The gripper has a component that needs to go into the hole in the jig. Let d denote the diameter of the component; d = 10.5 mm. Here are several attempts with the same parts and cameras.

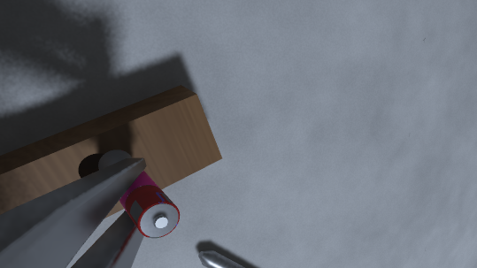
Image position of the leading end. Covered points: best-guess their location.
x=115, y=164
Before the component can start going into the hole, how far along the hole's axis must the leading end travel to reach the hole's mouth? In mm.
0.3 mm

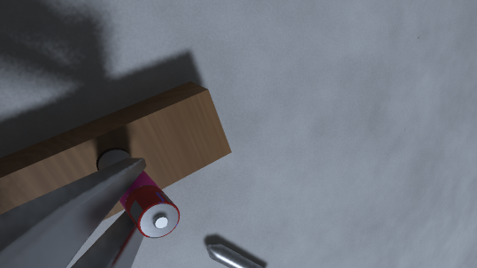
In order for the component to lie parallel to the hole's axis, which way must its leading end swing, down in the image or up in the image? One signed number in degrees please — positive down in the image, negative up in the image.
0
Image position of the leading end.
x=115, y=164
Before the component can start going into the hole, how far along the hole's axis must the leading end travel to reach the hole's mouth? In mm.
1.3 mm

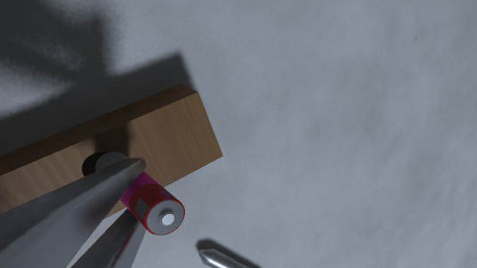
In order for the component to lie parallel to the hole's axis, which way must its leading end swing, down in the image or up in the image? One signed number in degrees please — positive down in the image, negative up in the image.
-1
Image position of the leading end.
x=112, y=166
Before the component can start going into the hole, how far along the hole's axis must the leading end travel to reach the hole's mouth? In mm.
0.5 mm

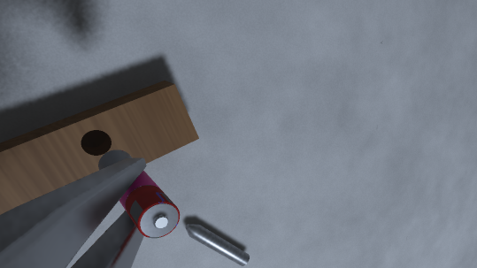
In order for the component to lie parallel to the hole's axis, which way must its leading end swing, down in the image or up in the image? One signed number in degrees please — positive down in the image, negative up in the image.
5
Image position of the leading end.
x=115, y=164
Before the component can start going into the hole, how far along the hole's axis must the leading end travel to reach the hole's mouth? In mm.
Can't tell exactly from nearly end-on: roughly 25 to 45 mm. A look from the side would help.

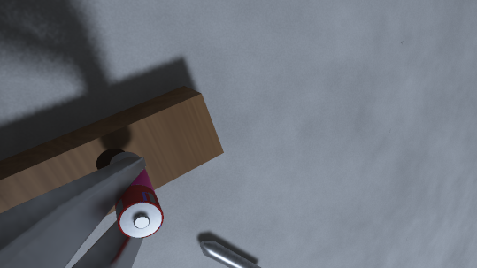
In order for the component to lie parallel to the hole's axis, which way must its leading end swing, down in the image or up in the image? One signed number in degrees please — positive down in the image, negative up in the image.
-4
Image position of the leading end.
x=126, y=166
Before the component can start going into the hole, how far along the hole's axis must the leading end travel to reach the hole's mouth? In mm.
9.6 mm

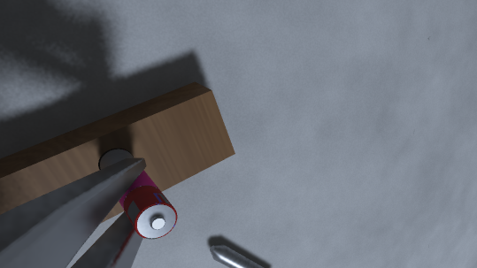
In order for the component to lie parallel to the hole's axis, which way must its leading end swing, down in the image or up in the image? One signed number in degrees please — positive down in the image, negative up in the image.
0
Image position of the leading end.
x=117, y=163
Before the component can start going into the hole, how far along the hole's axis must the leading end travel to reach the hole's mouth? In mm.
0.2 mm

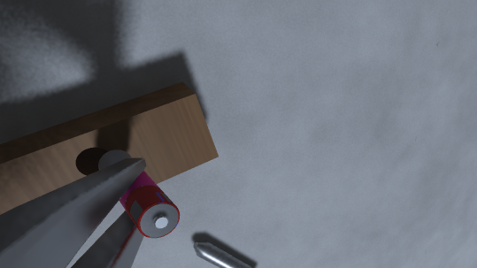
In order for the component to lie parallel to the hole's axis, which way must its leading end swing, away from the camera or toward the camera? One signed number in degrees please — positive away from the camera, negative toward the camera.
-3
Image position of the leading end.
x=115, y=164
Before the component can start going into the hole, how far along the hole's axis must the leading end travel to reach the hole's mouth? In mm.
6.0 mm

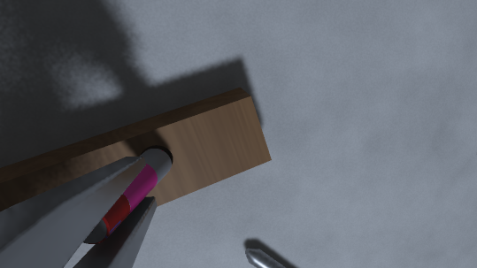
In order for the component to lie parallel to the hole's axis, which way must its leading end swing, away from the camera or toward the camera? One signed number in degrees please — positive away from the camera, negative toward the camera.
-1
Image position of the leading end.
x=157, y=161
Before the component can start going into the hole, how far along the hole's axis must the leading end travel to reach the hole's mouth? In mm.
2.1 mm
